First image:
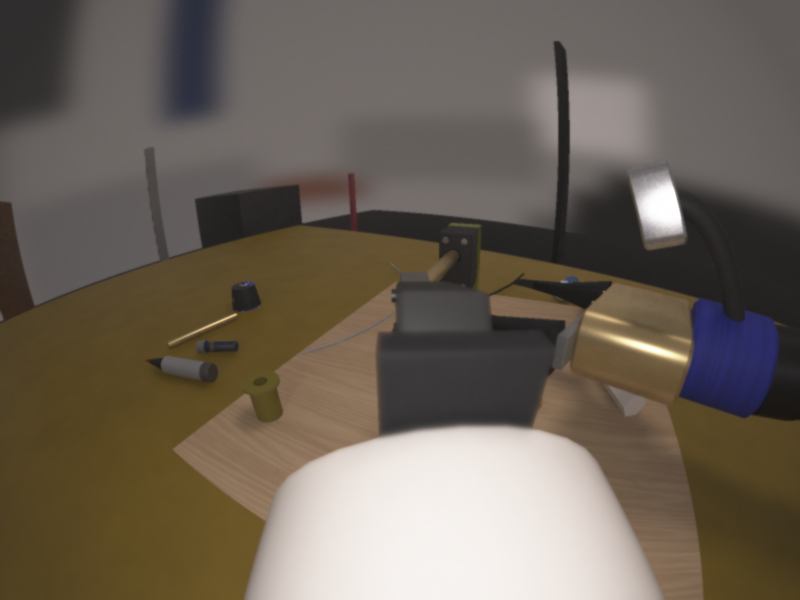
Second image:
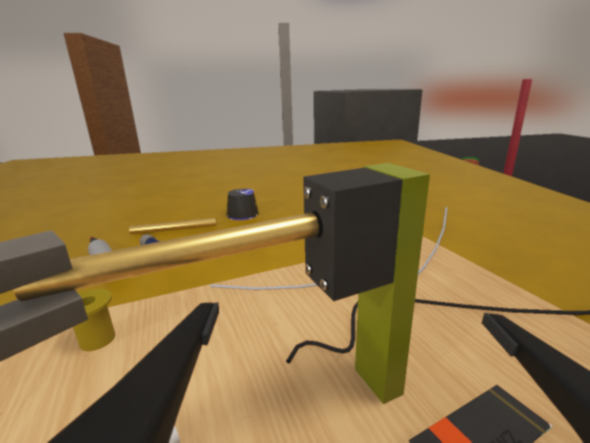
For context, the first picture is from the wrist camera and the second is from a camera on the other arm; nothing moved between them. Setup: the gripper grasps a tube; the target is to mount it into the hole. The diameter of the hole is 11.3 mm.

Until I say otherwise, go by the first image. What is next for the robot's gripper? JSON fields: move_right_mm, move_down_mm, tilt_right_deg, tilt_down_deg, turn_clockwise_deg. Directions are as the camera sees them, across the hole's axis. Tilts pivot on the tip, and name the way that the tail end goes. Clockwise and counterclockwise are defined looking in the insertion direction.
{"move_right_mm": 0.2, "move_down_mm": 0.2, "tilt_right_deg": 1, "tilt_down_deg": 0, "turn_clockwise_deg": 0}
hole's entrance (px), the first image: [453, 256]
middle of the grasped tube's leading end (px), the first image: [453, 256]
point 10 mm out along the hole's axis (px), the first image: [450, 259]
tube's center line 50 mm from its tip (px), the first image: [433, 276]
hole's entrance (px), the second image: [316, 224]
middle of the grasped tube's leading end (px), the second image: [313, 224]
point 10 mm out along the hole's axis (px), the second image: [294, 229]
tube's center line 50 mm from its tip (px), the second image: [187, 250]
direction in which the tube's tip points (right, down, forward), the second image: [0.91, -0.18, 0.36]
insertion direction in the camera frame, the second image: [0.91, -0.18, 0.38]
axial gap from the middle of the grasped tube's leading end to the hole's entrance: 1 mm
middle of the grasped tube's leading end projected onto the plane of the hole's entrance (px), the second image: [316, 223]
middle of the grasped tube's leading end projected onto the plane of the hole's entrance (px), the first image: [453, 255]
